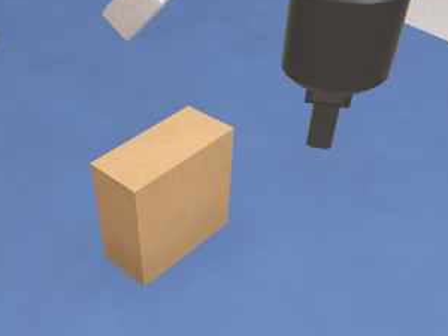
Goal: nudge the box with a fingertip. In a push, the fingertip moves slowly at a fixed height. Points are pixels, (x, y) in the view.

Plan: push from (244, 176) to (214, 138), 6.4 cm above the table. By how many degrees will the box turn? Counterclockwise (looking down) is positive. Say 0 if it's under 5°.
26
